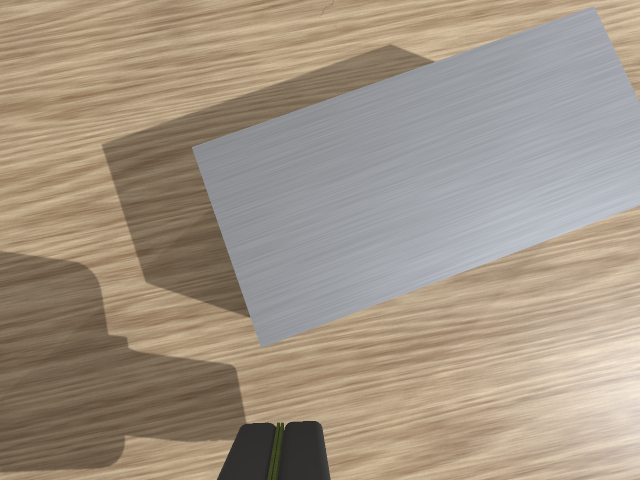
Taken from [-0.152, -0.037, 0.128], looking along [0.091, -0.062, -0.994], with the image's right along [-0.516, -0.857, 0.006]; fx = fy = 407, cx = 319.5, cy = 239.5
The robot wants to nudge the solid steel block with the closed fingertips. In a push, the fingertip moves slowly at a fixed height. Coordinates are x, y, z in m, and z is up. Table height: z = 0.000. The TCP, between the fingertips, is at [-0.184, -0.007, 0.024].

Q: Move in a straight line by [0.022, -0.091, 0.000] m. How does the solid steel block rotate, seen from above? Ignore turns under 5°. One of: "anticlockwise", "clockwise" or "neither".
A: anticlockwise
